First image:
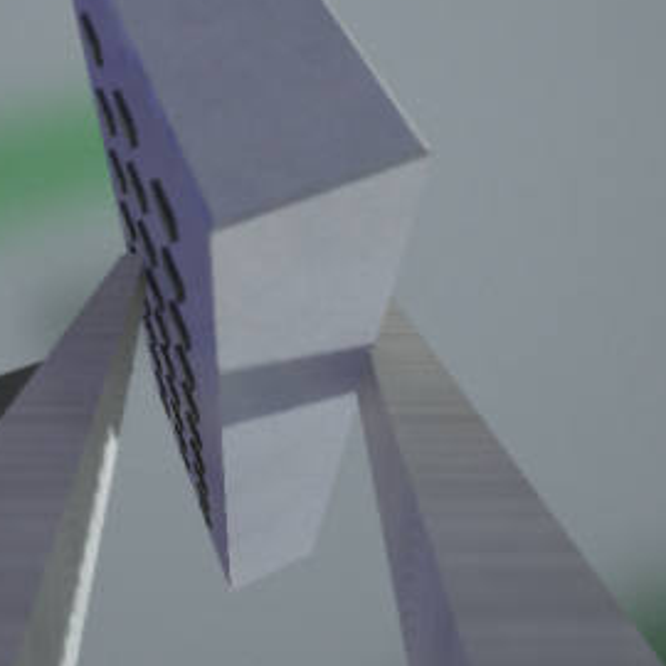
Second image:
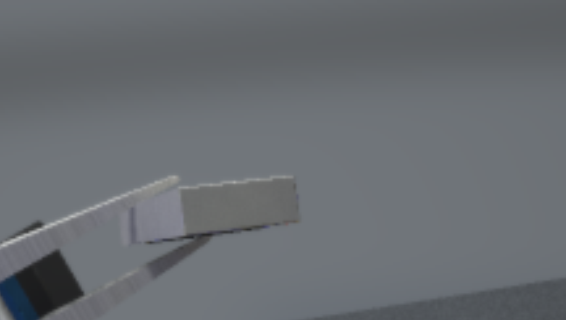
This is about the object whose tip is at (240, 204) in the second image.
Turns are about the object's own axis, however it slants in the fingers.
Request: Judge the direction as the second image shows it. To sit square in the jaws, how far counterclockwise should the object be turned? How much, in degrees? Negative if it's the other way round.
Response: 23
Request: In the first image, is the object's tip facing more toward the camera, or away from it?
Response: Away
